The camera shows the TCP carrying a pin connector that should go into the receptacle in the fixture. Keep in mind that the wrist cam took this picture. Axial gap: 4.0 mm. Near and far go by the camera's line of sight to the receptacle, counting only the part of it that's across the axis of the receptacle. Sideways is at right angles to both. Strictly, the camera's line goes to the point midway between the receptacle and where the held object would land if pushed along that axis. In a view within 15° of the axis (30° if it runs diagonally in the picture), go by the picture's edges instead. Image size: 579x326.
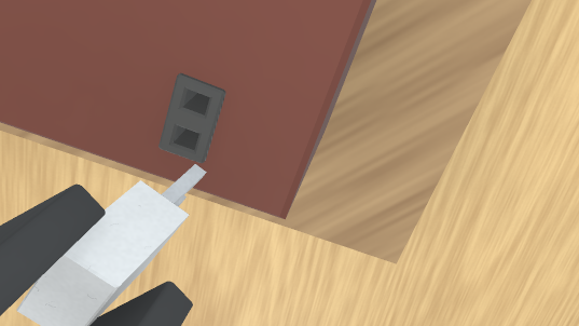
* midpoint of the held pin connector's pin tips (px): [187, 184]
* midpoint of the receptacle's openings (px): [190, 121]
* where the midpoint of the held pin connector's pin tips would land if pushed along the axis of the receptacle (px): [196, 173]

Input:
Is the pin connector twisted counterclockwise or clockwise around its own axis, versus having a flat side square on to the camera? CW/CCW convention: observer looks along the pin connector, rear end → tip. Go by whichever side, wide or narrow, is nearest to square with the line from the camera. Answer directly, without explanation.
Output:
counterclockwise

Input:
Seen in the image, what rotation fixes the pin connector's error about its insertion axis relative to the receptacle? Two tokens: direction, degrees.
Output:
anticlockwise 17.0

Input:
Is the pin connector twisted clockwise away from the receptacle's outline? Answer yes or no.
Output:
Yes

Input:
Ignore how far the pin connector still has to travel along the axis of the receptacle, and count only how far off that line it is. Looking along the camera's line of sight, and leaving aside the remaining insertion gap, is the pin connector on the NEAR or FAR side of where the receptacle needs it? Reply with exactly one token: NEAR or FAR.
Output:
FAR

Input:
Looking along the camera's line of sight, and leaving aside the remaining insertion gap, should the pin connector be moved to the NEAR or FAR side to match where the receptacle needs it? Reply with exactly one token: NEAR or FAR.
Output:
NEAR

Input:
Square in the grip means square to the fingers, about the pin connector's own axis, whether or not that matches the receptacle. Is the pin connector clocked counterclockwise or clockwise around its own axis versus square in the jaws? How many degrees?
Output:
19.7 deg counterclockwise

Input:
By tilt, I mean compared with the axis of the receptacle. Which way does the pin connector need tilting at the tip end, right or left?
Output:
Left

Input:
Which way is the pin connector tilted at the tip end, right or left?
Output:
Right

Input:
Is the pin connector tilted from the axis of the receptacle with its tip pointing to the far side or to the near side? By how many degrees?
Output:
7.6 deg to the near side

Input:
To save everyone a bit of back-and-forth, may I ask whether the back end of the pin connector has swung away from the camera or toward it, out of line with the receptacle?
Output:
Away
